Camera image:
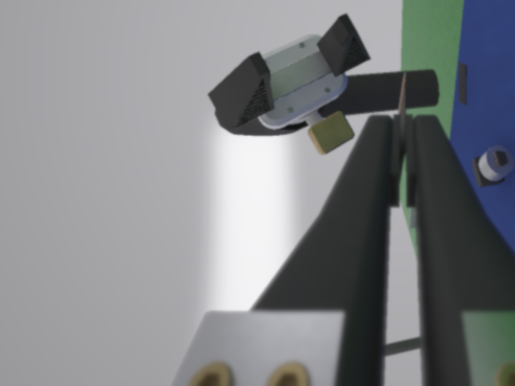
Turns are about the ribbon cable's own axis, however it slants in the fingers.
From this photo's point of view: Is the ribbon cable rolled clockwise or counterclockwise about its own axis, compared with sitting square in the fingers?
clockwise
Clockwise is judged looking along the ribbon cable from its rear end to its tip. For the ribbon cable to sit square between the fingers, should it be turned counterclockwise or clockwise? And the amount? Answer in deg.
counterclockwise, 8 degrees
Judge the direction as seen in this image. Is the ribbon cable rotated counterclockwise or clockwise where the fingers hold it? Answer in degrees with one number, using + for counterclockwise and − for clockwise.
-8
